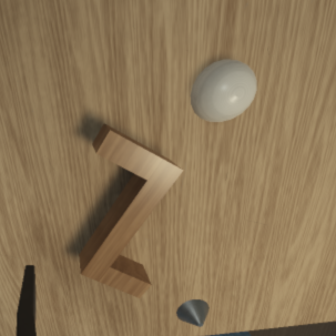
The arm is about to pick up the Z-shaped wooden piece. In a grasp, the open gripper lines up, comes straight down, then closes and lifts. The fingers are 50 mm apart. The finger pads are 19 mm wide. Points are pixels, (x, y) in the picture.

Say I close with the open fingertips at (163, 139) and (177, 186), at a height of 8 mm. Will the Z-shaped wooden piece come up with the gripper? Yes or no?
No
